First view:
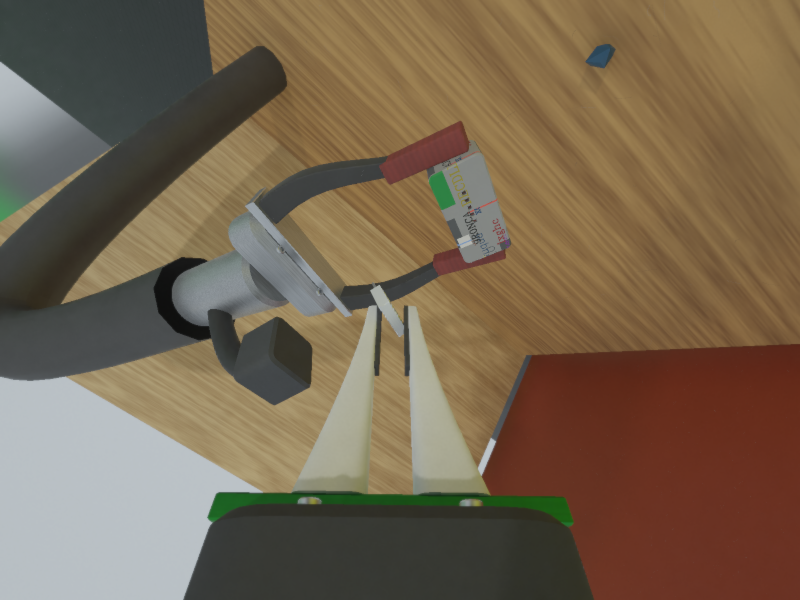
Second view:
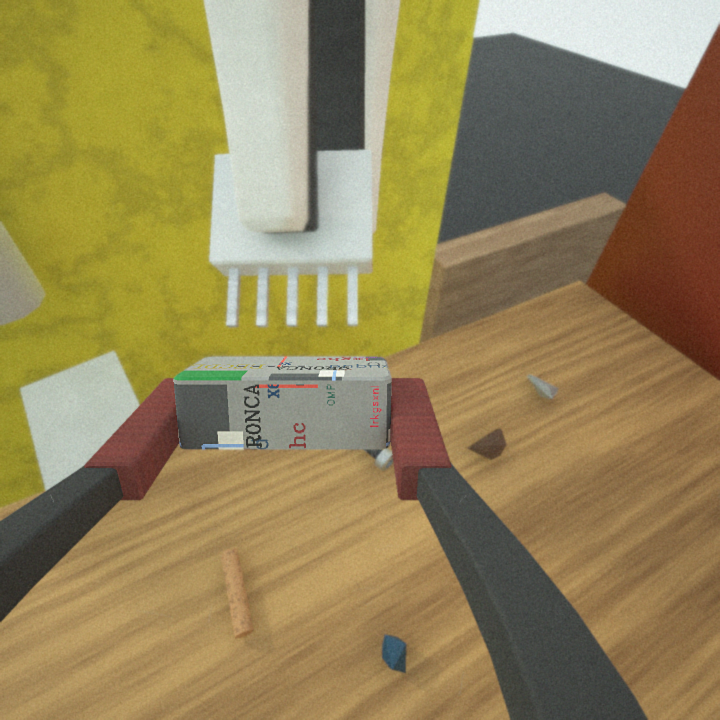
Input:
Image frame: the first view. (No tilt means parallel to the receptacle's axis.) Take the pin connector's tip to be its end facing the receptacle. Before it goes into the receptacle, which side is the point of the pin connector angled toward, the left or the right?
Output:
It's angled toward the left.
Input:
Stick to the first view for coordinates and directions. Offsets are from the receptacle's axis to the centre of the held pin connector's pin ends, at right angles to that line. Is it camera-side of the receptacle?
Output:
No.
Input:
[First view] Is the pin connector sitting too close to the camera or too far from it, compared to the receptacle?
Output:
Too far
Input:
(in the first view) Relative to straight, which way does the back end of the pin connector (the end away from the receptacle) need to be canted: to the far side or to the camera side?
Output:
Far side
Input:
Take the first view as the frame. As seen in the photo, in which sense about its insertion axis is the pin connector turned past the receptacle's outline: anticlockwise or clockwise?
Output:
clockwise
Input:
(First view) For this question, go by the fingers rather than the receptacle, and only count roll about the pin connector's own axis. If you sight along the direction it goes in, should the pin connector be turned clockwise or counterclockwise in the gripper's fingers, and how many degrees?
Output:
Clockwise, 27 degrees
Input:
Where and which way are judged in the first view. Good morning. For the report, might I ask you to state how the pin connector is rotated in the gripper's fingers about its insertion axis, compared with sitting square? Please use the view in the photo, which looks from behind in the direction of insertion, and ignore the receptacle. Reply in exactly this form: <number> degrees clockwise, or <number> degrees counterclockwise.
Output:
27 degrees counterclockwise
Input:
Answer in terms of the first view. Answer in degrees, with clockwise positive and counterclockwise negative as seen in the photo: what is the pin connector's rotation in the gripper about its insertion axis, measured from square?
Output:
-27°
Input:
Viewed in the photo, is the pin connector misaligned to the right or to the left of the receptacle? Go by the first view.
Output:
Left
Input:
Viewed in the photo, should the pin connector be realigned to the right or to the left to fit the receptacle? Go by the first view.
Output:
Right
